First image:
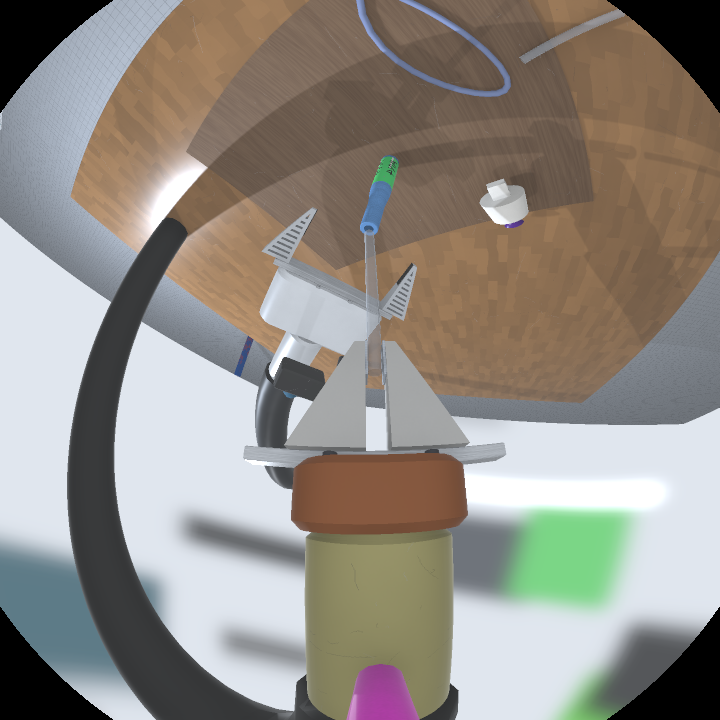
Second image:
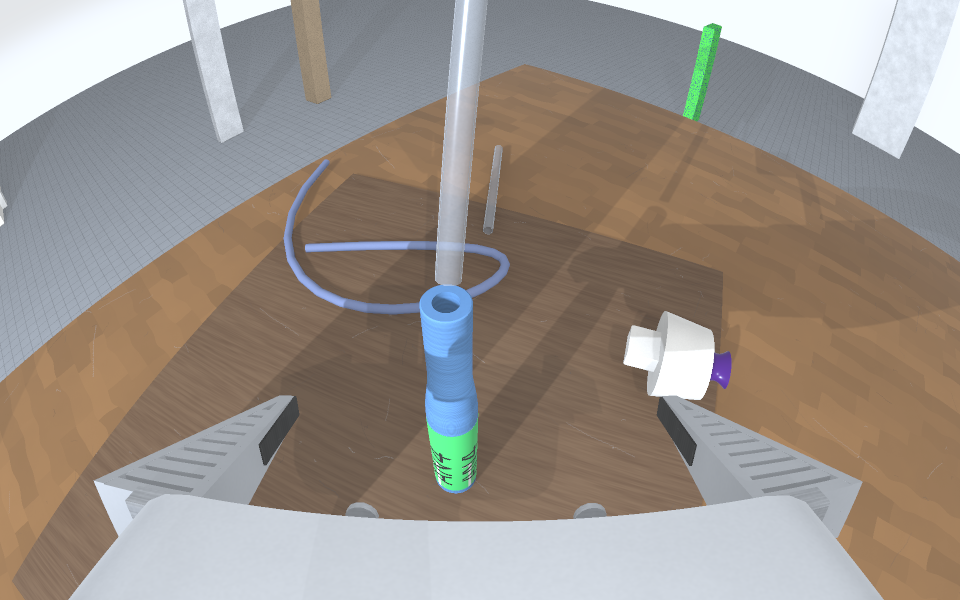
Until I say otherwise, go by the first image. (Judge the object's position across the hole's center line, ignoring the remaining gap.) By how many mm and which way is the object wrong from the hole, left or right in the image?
1 mm right
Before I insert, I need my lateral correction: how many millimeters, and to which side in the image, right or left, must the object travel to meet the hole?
1 mm, left
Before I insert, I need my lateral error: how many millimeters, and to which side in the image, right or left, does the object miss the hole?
1 mm, right
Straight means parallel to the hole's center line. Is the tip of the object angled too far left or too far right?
Too far left
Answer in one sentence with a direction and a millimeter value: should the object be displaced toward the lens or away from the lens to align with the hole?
It should be displaced 2 mm away from the lens.
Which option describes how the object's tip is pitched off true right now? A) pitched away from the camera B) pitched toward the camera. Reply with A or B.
A
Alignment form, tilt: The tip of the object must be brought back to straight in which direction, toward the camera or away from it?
The tip must be brought back 15° toward the camera.
